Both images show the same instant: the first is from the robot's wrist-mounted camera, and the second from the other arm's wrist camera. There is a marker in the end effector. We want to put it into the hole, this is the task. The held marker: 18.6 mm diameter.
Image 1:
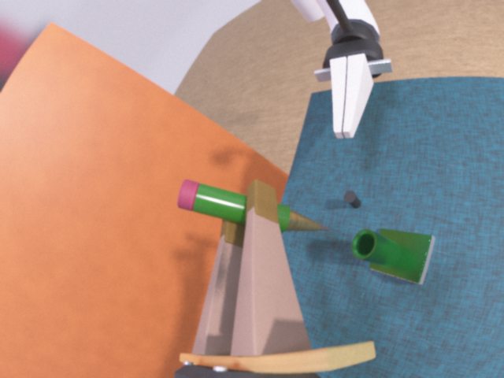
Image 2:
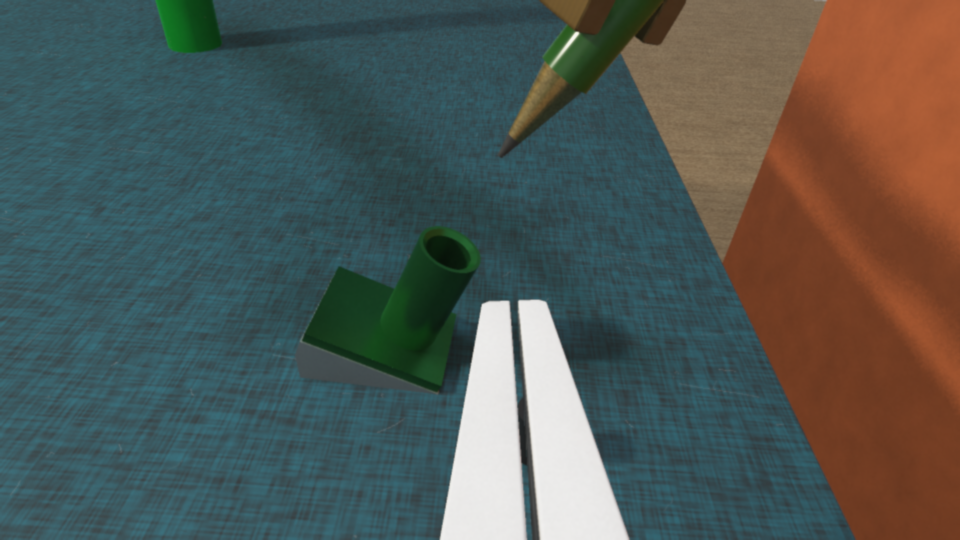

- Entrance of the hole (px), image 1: (363, 243)
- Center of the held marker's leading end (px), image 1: (328, 229)
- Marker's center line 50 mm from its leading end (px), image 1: (263, 214)
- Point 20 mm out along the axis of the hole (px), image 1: (349, 238)
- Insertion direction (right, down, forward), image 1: [0.85, 0.38, 0.36]
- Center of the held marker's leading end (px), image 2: (499, 156)
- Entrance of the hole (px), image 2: (450, 248)
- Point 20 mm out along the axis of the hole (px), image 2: (470, 211)
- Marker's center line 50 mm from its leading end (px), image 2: (596, 34)
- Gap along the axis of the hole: 45.9 mm
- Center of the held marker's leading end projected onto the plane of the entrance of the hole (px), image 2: (450, 248)
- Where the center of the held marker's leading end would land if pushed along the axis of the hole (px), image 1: (363, 243)
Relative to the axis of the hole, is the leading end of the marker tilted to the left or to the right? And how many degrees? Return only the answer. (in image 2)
Left, 10°
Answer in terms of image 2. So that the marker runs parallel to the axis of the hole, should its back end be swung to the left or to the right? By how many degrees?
Left, 10°
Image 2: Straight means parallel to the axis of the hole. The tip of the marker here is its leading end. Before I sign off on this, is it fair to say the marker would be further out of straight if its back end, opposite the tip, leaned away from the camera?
Yes
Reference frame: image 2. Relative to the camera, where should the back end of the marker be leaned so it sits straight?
Toward the camera
